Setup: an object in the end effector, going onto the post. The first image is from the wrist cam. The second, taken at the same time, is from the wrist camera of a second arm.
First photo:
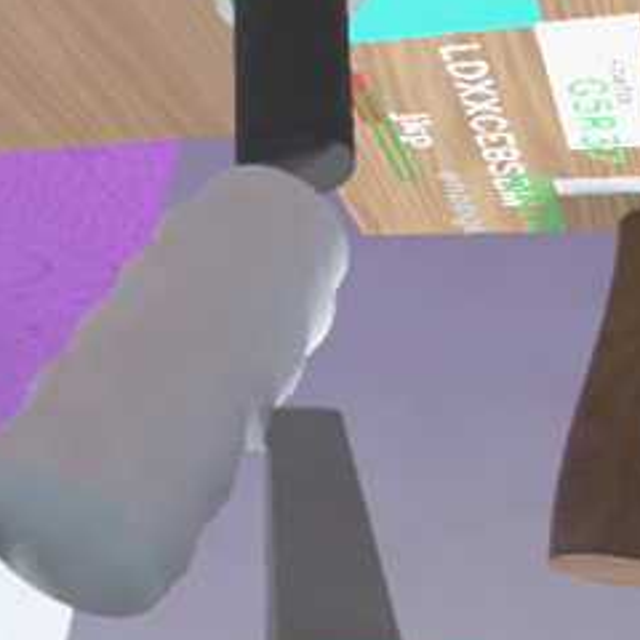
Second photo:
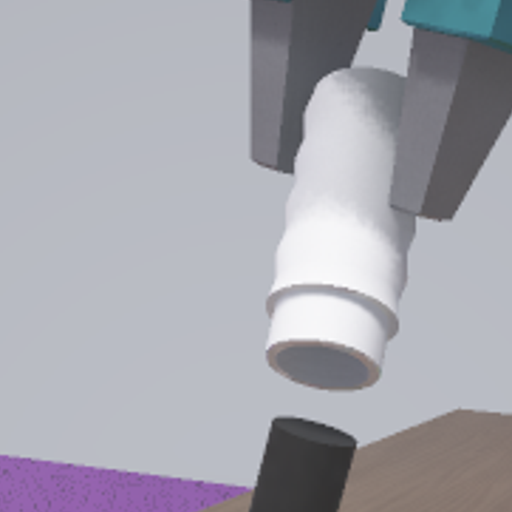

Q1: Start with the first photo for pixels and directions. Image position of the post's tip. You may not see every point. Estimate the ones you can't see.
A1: (295, 168)
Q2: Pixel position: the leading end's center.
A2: (270, 236)
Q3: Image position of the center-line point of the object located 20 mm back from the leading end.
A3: (194, 348)
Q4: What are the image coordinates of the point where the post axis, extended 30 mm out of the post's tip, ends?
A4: (303, 413)
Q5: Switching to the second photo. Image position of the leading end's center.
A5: (322, 366)
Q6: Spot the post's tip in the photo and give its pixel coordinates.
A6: (314, 431)
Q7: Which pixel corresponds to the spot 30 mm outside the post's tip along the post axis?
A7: (366, 240)
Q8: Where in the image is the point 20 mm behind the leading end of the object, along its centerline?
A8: (344, 252)
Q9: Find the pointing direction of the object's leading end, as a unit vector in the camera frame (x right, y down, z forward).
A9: [-0.18, 0.95, -0.26]
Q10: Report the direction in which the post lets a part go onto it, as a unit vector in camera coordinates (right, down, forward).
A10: [-0.25, 0.91, 0.32]
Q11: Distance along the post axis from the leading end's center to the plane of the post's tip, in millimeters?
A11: 9.5 mm
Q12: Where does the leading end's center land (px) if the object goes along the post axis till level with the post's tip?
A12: (307, 424)
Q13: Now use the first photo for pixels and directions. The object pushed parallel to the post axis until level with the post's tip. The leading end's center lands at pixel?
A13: (269, 162)
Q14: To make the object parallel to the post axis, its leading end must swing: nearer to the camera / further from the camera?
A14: nearer
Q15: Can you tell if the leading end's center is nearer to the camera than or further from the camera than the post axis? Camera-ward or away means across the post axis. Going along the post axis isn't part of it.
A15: nearer
